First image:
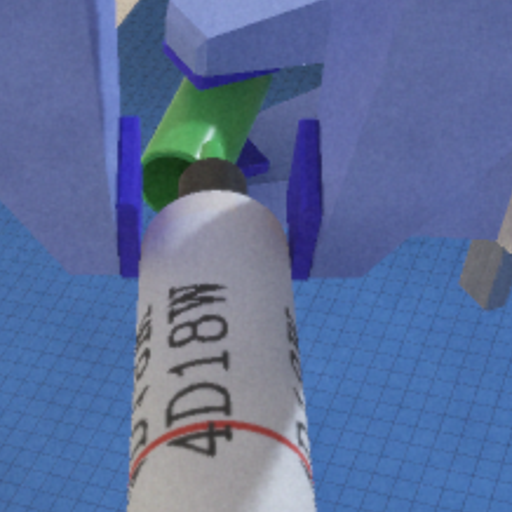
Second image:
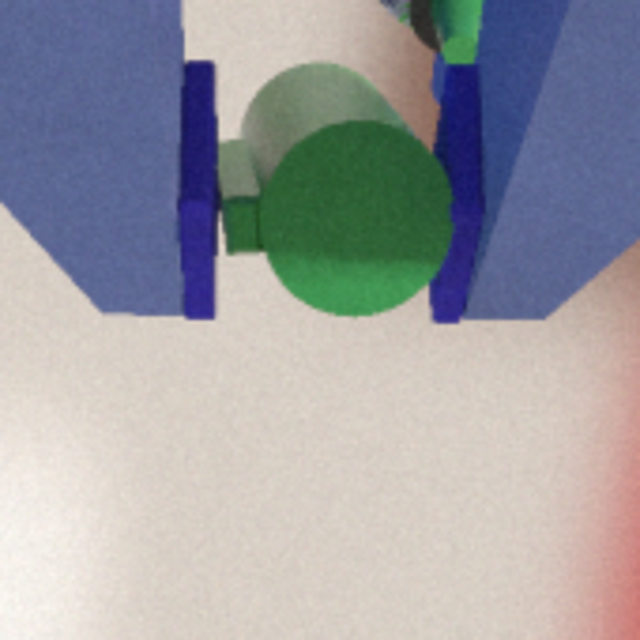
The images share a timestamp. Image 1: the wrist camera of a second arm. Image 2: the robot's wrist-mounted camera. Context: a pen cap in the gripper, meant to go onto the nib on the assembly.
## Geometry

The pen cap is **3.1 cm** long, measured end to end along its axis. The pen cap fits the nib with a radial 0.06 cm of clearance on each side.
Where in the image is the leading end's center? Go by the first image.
[176, 188]
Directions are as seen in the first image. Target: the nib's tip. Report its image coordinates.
[211, 150]
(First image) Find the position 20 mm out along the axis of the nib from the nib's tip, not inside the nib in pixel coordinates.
[209, 77]
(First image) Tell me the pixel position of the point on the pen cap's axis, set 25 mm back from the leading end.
[223, 91]
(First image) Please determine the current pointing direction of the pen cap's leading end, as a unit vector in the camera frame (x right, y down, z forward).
[-0.30, 0.77, -0.57]
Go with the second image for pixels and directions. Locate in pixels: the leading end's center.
[317, 143]
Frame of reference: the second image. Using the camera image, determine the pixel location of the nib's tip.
[460, 51]
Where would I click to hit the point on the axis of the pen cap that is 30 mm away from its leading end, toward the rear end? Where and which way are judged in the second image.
[355, 217]
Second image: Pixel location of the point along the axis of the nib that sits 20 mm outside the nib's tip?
[464, 162]
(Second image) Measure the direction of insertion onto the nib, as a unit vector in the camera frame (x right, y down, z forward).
[0.08, -0.67, 0.74]
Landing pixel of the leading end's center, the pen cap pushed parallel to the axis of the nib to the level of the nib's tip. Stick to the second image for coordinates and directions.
[321, 97]
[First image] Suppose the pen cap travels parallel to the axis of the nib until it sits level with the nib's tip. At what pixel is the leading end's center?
[175, 222]
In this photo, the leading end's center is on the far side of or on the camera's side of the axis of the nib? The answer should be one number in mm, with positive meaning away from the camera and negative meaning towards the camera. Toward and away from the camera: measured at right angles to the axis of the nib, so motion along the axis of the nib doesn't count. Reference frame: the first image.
11.2
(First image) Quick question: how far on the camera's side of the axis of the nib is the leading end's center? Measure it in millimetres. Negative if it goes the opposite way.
-11.2
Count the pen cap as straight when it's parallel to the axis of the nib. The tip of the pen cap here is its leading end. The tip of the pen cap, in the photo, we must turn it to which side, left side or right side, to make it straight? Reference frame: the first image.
right
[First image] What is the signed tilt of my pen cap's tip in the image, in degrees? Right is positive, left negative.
-17°
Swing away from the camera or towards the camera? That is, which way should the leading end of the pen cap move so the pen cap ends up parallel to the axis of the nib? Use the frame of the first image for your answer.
Towards
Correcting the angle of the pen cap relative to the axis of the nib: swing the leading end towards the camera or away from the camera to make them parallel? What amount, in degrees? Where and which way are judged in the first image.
Towards, 6°
